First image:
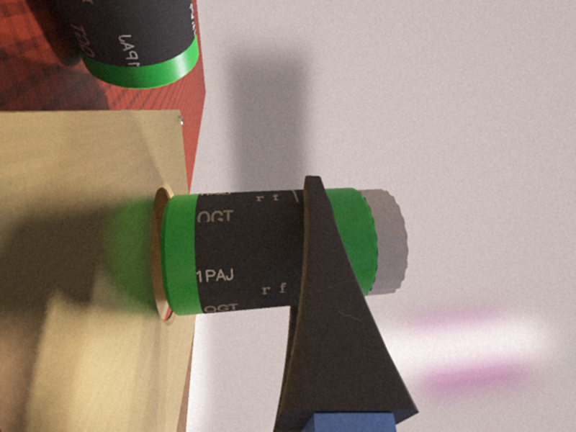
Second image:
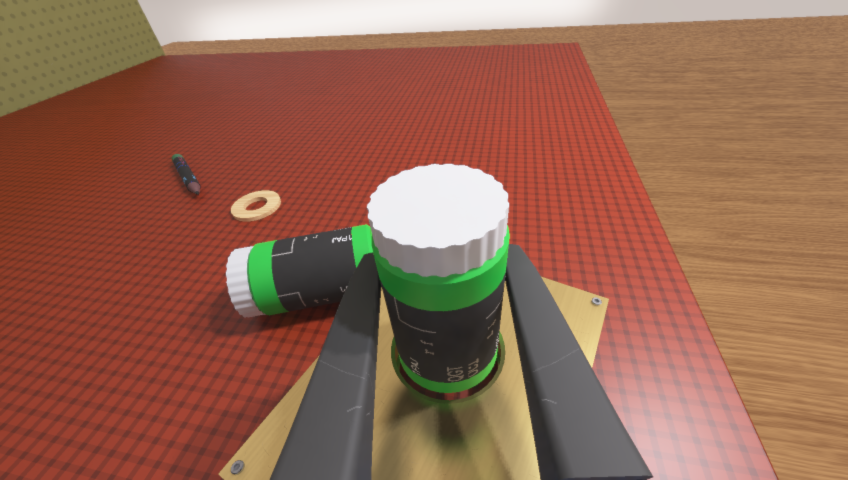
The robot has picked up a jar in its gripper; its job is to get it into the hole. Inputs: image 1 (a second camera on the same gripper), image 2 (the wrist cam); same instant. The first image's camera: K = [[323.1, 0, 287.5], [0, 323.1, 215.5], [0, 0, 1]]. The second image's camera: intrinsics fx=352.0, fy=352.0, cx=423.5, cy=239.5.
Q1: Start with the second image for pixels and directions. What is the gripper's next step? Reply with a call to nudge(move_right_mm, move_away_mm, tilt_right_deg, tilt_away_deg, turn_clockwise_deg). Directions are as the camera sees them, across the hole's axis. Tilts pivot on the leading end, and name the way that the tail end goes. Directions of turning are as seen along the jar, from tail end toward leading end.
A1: nudge(0.0, 1.2, 0, 0, 0)
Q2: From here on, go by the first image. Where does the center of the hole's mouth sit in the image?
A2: (169, 252)
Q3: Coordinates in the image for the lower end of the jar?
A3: (174, 254)
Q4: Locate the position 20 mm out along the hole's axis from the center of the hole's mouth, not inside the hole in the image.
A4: (219, 248)
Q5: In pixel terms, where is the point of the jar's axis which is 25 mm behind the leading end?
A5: (236, 250)
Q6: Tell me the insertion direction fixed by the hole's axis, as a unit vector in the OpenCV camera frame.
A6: [-0.99, 0.05, -0.15]
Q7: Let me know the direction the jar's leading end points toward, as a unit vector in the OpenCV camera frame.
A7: [-0.99, 0.05, -0.14]
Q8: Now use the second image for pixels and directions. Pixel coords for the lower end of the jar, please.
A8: (447, 346)
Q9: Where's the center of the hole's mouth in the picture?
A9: (447, 346)
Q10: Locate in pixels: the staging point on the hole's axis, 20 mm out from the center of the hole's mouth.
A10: (445, 322)
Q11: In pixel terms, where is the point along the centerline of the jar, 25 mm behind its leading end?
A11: (445, 316)
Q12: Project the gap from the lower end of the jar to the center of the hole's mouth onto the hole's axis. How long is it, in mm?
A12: 2 mm
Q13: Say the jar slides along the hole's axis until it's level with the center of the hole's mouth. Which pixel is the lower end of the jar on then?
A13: (447, 348)
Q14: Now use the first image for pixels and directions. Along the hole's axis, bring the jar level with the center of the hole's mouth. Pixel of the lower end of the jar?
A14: (169, 254)
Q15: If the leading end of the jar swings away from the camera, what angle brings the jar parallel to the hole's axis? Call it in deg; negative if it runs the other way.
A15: -1
